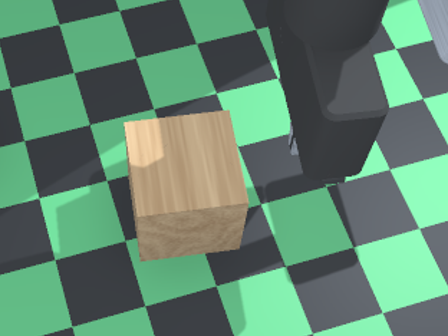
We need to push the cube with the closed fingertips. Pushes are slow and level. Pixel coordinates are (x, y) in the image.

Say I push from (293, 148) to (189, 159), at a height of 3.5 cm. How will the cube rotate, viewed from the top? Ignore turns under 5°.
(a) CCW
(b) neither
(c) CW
a
